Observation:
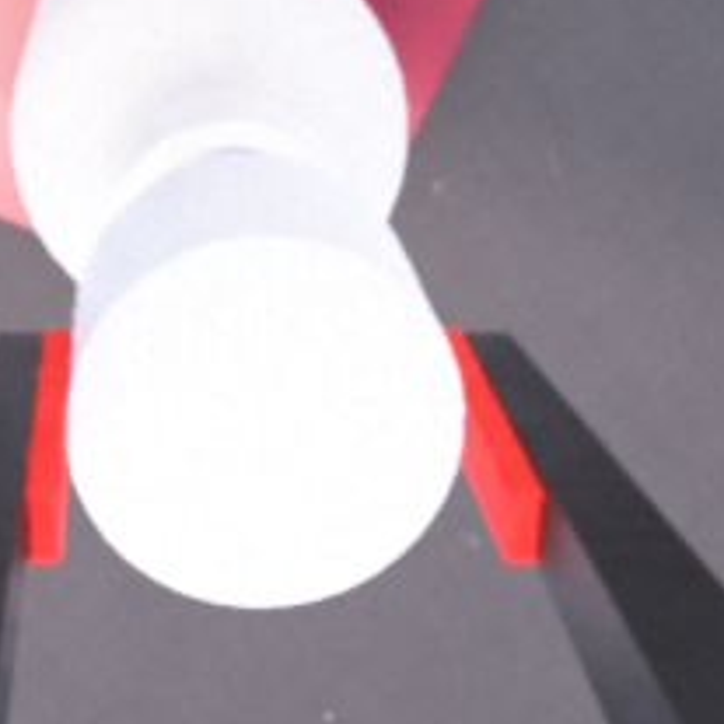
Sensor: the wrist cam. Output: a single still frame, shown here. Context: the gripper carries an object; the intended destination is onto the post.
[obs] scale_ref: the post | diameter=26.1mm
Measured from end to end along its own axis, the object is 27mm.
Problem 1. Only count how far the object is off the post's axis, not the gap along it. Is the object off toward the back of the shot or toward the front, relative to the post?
Toward the front
